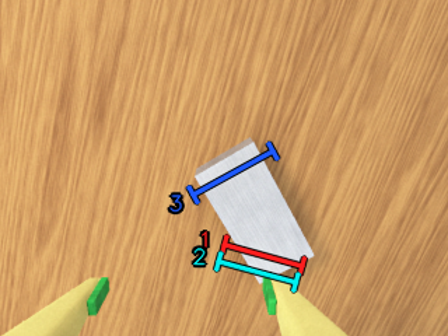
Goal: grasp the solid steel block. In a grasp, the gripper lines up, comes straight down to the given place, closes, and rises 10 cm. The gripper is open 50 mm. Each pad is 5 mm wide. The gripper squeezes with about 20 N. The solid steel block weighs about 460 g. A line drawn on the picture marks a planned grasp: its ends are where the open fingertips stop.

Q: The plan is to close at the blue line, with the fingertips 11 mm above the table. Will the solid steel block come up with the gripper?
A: Yes
